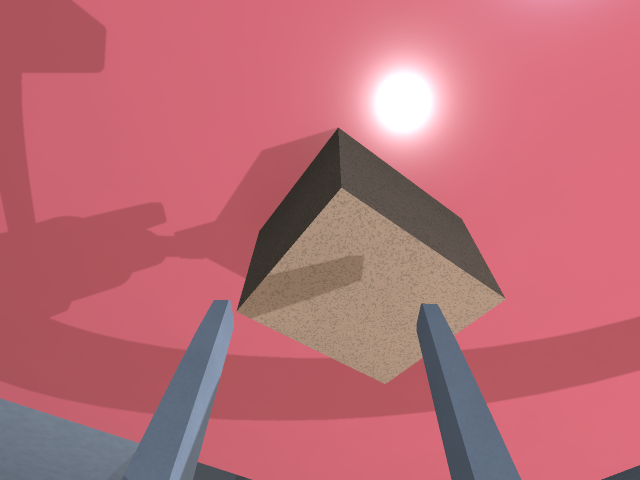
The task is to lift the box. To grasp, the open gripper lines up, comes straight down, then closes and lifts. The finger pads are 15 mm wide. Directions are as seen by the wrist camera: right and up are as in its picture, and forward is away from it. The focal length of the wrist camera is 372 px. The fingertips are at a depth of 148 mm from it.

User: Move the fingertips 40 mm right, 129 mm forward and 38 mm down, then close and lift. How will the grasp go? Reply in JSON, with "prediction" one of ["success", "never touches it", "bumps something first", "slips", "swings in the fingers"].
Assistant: {"prediction": "slips"}

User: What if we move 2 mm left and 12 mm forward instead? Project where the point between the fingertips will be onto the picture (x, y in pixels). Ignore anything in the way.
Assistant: [318, 307]

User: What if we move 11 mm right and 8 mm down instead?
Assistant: [353, 332]

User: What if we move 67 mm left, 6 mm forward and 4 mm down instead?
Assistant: [164, 318]

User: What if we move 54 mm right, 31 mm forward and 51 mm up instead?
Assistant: [436, 193]

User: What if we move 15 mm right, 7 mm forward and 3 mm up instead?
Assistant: [361, 301]

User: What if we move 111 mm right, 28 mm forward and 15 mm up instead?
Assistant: [559, 270]

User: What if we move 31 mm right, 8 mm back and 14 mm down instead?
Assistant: [409, 354]

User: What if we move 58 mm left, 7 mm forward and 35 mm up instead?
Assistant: [186, 225]
